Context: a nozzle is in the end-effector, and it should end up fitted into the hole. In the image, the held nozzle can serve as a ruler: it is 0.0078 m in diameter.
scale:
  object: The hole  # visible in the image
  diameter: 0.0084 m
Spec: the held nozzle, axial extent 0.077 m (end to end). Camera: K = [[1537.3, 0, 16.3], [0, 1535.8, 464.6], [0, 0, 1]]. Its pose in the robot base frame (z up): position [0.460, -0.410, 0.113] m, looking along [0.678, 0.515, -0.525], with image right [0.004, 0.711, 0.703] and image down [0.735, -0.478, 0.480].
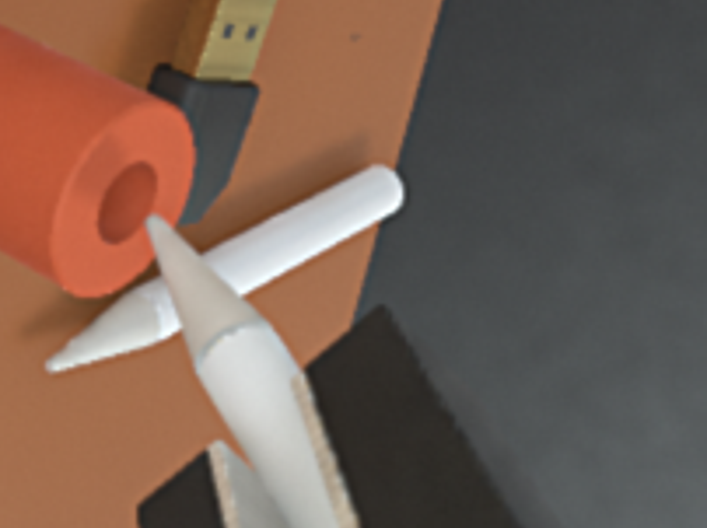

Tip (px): (152, 220)
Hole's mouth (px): (127, 203)
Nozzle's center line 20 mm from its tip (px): (245, 369)
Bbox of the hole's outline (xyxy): [97, 161, 157, 244]
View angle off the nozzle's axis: 51 degrees
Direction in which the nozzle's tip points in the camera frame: [-0.36, -0.75, 0.56]
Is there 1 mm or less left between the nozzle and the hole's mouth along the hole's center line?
Yes
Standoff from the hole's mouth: 0.5 mm
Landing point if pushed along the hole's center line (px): (148, 218)
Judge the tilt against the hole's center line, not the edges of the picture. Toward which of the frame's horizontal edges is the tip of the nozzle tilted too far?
Toward the top edge
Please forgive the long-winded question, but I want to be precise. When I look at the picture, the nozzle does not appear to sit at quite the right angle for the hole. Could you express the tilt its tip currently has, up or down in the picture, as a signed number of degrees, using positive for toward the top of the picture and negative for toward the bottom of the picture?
+22°
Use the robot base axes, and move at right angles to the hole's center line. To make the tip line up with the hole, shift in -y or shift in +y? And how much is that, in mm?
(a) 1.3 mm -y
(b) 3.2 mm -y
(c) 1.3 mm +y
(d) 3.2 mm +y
b
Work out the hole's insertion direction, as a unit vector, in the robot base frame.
[0.00, 0.00, -1.00]
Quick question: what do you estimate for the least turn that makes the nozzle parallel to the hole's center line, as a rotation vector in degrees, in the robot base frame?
[-23, -10, 0]
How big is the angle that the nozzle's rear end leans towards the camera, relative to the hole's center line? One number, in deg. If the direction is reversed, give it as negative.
11
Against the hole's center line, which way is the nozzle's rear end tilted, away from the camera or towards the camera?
Towards
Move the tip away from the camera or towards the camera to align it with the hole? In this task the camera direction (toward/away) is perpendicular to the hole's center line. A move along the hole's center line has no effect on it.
Towards
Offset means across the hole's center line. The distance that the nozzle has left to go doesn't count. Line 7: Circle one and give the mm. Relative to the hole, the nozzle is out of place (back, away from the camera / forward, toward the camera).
Back, away from the camera, 4.5 mm
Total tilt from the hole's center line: 25 degrees
